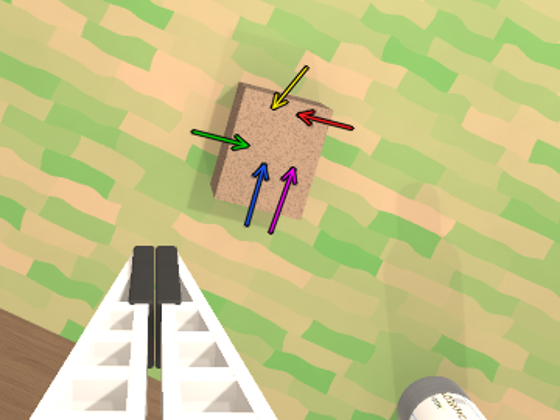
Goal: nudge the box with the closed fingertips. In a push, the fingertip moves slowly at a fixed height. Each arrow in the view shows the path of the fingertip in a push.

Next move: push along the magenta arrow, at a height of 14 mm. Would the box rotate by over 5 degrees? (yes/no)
yes
